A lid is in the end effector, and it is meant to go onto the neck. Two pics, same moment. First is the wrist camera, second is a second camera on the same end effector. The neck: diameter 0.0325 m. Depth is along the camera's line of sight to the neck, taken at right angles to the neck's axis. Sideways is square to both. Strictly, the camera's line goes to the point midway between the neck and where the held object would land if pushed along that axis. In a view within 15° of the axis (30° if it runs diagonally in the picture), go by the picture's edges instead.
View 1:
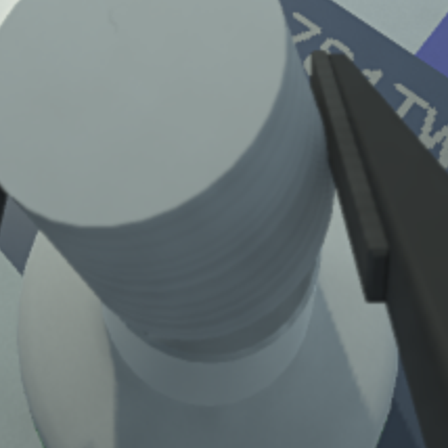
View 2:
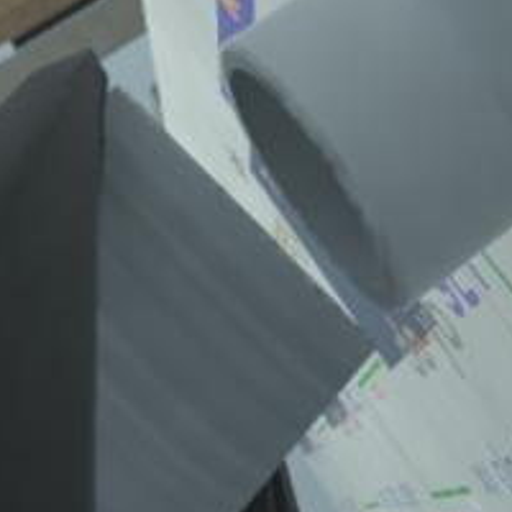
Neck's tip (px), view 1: (206, 225)
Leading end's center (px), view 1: (198, 181)
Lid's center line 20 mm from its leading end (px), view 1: (155, 106)
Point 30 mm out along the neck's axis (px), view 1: (206, 108)
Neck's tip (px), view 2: (300, 176)
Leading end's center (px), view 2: (241, 208)
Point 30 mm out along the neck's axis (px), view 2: (59, 345)
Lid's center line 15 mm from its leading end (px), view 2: (144, 315)
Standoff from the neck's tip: 6.9 mm
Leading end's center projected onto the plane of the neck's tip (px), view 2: (292, 172)
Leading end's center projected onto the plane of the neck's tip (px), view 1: (198, 205)
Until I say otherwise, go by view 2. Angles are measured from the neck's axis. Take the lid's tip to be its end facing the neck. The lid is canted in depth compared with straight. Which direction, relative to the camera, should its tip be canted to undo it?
Away from the camera
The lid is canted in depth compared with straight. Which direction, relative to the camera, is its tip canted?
Toward the camera
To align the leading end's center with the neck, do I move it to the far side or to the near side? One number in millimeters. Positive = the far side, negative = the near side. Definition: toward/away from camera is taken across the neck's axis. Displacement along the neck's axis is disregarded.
-2.8
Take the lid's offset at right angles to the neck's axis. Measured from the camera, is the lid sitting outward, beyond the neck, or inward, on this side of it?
Outward
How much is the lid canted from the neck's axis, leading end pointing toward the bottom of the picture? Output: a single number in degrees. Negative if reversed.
-13
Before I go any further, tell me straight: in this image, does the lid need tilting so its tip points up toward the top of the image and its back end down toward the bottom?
No
